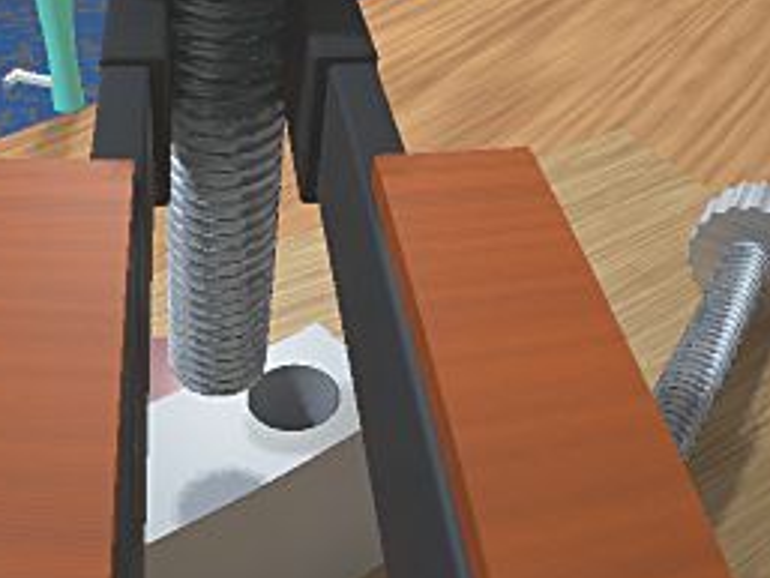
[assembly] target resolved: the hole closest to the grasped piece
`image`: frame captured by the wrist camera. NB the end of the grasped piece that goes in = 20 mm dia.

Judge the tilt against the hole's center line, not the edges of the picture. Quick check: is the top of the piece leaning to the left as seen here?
No.

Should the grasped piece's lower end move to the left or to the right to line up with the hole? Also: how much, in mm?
15.7 mm right

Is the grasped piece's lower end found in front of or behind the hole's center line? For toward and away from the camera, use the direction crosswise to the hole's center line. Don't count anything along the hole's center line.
in front

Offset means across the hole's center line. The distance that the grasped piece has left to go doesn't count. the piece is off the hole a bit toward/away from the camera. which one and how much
toward, 8.5 mm

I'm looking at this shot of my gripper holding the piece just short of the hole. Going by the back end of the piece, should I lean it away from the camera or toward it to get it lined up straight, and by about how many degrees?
Away from the camera, 6.0°
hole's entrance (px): (293, 396)
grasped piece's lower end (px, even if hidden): (217, 361)
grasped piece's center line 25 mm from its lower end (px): (220, 279)
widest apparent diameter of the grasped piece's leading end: 90 px
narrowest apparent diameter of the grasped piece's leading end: 67 px
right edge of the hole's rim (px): (340, 393)
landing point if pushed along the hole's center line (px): (223, 428)
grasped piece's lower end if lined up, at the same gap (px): (293, 329)
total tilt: 7.4°
